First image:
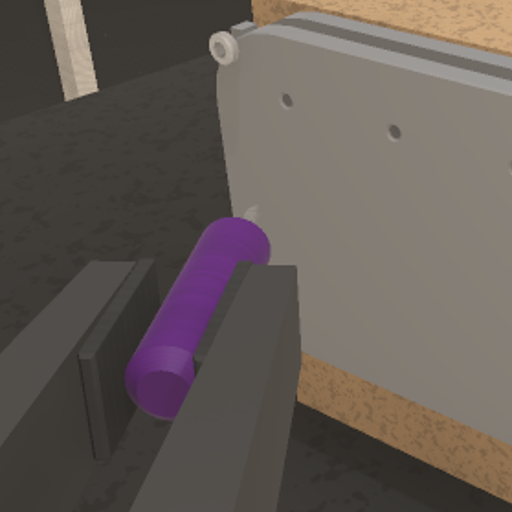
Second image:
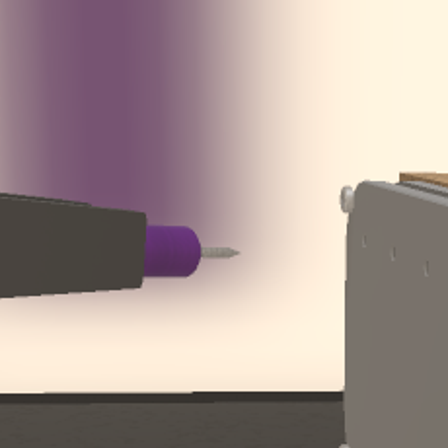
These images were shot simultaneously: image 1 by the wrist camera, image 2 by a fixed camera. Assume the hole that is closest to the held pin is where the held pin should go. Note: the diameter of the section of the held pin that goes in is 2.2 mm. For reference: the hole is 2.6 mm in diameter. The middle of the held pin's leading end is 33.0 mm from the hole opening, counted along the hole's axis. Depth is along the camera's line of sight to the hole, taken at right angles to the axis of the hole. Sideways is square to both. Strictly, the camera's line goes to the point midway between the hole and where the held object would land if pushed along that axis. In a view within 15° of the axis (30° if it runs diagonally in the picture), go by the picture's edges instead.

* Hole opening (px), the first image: (393, 132)
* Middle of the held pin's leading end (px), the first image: (256, 205)
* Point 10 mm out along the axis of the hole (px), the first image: (358, 153)
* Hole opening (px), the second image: (392, 252)
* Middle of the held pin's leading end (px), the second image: (239, 253)
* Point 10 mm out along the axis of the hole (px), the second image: (347, 252)
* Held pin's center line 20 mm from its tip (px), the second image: (165, 251)
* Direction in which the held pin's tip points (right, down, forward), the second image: [0.63, -0.08, 0.77]
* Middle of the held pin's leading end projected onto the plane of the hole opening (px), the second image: (390, 252)
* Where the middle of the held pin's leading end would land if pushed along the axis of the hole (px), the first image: (384, 131)
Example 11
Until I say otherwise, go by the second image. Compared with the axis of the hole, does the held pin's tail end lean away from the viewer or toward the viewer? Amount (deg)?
Toward, 33°
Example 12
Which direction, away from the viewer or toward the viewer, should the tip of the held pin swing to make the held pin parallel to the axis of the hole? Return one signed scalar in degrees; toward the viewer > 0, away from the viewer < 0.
+33
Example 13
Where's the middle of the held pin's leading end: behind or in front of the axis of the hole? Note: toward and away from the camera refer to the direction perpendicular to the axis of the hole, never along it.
Behind
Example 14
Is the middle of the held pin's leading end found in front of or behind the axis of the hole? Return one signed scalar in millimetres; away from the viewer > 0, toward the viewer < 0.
+2.0
